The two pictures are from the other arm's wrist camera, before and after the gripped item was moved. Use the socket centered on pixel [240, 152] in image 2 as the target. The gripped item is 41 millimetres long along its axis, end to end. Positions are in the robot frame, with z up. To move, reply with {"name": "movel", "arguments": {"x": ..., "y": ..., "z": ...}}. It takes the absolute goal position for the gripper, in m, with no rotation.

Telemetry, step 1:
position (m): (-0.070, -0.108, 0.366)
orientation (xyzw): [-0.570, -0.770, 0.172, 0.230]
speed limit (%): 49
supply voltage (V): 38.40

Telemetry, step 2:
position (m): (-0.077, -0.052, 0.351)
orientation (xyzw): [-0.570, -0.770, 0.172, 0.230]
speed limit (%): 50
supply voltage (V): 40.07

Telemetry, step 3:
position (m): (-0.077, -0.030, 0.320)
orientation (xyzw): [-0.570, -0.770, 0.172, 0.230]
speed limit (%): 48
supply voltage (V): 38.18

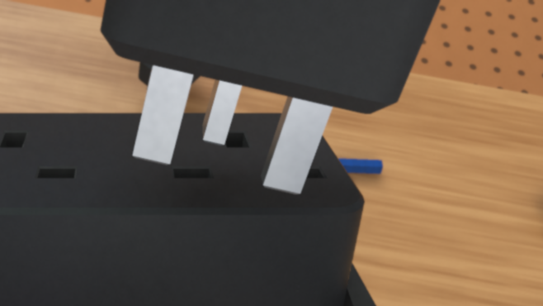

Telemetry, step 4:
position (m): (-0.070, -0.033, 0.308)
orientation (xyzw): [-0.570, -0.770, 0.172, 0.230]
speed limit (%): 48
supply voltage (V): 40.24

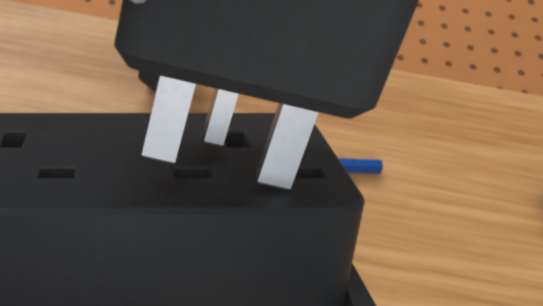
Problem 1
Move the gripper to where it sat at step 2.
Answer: {"name": "movel", "arguments": {"x": -0.077, "y": -0.052, "z": 0.351}}
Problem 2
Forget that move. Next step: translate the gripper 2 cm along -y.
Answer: {"name": "movel", "arguments": {"x": -0.070, "y": -0.053, "z": 0.308}}
